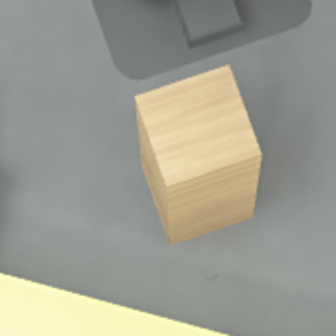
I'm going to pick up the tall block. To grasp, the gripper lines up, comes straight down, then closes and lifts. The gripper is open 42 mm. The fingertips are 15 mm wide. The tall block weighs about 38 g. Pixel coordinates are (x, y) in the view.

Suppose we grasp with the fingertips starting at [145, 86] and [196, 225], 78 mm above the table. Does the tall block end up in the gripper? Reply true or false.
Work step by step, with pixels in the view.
Way in: clear.
The fingers overlap it by 10 mm from their tips.
Width at the pads: 26 mm
Once gripped, the pads press on it head-on.
Weight: about 38 g
Center of mass: [197, 161], 10 mm horizontally from the middle of where it's gripped
The pads can hold that.
Answer: true
